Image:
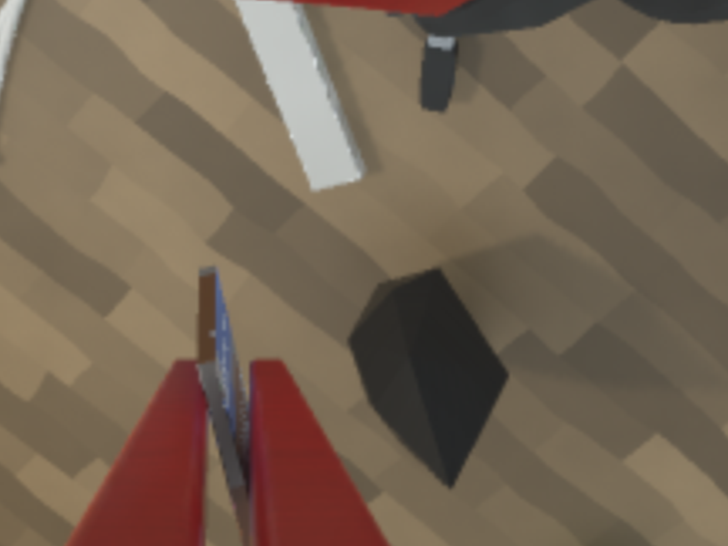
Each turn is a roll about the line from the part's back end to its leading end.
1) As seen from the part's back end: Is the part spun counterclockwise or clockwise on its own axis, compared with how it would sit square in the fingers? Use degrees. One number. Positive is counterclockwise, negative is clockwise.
+12.9
